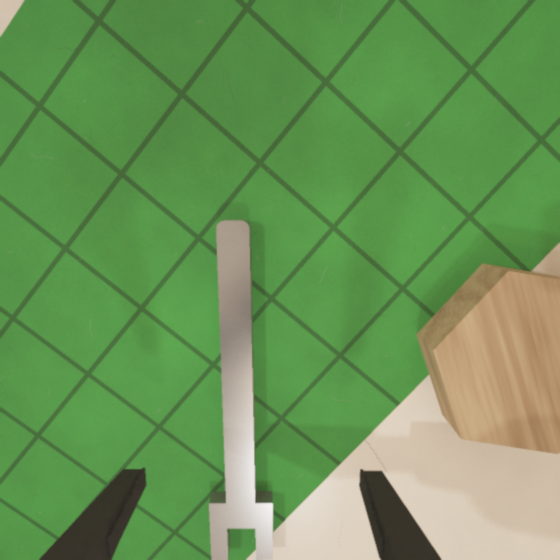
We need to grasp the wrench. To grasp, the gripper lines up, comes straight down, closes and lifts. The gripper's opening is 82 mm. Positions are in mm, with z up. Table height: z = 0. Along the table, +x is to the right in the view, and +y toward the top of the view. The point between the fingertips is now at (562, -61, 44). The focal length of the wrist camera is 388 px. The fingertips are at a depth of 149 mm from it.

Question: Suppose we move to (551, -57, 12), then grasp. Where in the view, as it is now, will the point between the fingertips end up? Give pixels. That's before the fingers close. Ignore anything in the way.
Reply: (233, 423)

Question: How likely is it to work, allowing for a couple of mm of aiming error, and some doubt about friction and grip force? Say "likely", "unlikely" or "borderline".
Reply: unlikely
